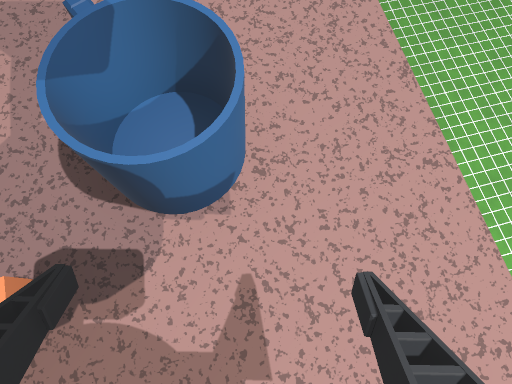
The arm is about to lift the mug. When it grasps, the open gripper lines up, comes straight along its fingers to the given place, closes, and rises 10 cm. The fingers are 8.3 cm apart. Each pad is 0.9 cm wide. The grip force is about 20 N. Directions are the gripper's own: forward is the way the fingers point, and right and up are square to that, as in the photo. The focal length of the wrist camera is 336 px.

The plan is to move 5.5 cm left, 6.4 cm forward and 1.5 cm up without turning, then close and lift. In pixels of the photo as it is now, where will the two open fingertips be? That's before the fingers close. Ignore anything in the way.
(7, 138) and (198, 144)

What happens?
A finger hits the mug on the way in.

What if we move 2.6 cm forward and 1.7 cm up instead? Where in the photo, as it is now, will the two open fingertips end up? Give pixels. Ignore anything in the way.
(99, 181) and (343, 188)
